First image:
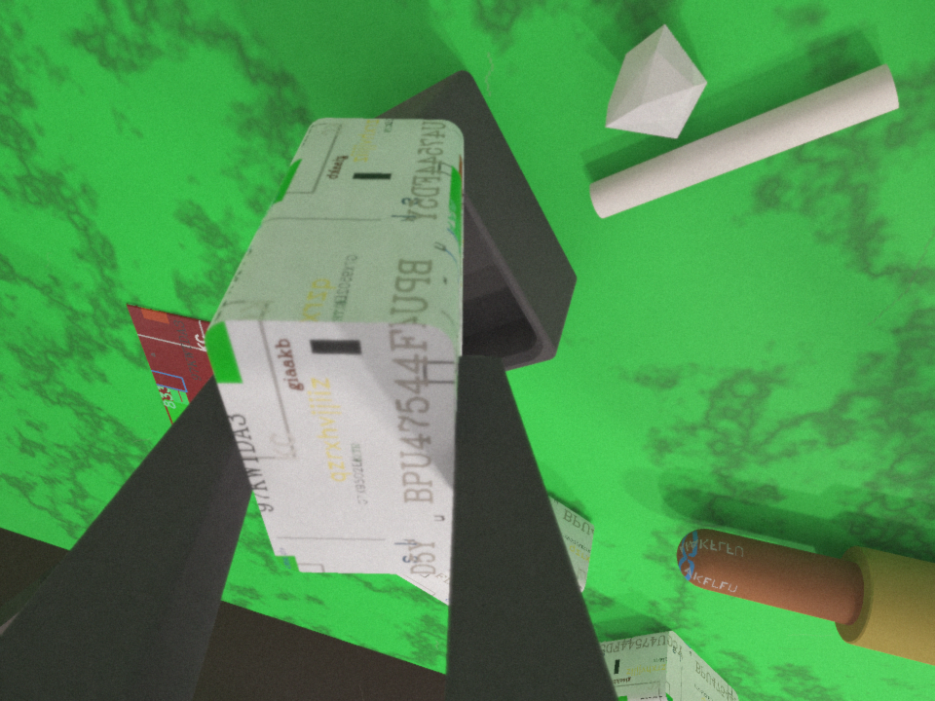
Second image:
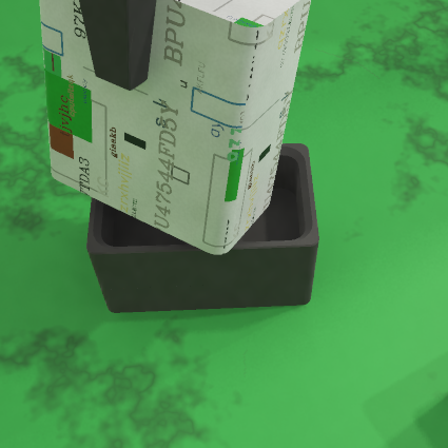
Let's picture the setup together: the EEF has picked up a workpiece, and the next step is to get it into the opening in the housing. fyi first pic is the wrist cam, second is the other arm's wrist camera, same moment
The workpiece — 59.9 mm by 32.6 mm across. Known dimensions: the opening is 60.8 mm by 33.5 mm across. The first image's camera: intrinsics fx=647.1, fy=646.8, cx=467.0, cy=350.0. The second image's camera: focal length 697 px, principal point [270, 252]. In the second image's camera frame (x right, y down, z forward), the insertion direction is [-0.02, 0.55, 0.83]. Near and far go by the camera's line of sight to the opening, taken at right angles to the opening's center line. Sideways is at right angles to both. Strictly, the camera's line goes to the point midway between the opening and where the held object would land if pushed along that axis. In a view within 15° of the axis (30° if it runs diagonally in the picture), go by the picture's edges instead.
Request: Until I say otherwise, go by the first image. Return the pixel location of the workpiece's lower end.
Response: [393, 245]
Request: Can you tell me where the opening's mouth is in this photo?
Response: [427, 275]
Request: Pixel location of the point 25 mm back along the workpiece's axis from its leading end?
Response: [381, 310]
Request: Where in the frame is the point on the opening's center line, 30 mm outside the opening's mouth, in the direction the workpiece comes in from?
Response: [382, 350]
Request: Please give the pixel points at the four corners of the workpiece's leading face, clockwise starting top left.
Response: [303, 117], [463, 120], [462, 344], [338, 342]
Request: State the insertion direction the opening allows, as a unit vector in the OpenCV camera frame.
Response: [0.27, -0.62, 0.74]
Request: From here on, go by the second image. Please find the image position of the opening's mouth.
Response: [203, 194]
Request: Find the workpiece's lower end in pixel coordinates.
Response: [162, 187]
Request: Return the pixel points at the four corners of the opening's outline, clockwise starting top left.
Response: [106, 156], [298, 150], [307, 235], [98, 243]
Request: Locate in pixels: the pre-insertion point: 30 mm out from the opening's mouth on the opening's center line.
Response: [196, 125]
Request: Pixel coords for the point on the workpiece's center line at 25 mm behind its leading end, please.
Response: [166, 115]
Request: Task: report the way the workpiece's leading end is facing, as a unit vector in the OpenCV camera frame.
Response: [-0.16, 0.72, 0.68]
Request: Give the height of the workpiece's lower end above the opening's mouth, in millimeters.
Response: 4.8
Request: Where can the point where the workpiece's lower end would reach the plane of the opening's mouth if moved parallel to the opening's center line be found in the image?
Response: [163, 196]
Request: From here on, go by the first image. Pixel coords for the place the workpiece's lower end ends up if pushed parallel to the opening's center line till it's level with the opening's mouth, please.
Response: [400, 235]
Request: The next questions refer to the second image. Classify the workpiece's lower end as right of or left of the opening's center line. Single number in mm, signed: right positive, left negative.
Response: -12.0
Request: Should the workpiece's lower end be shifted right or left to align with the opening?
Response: Right
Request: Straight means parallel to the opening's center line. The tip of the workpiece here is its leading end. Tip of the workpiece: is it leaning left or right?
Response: Left.
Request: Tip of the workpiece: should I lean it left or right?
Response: Right.
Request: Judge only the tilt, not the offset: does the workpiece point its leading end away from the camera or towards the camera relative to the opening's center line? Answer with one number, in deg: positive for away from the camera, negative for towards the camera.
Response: -12
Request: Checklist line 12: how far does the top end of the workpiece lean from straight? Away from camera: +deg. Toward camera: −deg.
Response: 12°
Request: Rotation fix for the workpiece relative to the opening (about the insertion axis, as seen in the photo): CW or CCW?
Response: CCW
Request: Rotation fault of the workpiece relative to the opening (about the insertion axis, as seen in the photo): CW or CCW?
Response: CW
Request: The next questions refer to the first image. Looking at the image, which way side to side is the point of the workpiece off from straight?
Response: Left
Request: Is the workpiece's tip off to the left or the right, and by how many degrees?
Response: The left, 14°
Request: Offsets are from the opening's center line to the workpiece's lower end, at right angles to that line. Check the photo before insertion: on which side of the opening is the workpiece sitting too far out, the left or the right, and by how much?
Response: The left, 10.7 mm
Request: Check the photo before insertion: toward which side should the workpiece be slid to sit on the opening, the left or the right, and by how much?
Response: The right, 10.7 mm
